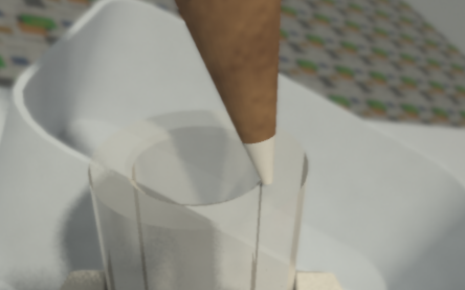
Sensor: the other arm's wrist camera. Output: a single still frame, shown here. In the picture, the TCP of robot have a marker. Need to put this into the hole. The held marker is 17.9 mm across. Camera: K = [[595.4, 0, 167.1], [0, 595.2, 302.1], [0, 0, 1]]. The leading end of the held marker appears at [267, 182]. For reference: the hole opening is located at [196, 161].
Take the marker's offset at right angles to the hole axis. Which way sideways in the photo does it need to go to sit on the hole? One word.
left

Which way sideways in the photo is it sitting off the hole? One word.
right

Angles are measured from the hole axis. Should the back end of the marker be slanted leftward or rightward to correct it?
It should be slanted rightward.

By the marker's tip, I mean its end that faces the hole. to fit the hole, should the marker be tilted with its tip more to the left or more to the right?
left

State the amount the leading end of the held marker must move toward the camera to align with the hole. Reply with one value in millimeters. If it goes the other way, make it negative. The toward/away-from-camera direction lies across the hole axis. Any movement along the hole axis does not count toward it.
-7.6

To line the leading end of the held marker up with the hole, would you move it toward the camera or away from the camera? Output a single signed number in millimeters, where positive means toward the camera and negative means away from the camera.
-7.6

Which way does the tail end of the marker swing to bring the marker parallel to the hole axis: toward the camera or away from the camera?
toward

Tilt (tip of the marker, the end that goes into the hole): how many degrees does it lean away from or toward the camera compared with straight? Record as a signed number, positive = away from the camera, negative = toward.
-10°
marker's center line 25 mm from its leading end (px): [233, 15]
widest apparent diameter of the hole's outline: 132 px
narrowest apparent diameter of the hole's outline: 71 px
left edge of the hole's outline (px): [131, 161]
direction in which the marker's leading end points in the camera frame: [0.27, 0.80, 0.53]
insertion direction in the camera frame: [0.05, 0.71, 0.70]

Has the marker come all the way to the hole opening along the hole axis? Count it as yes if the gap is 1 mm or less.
yes
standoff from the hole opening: 1.0 mm
